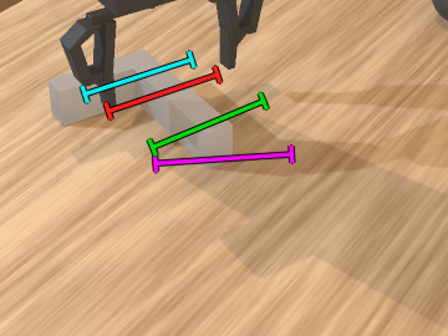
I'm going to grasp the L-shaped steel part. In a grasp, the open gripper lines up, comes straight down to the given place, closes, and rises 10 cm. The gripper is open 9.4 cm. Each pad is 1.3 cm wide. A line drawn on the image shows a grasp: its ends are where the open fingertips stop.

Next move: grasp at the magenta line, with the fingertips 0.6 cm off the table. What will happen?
It slips out as the fingers close.
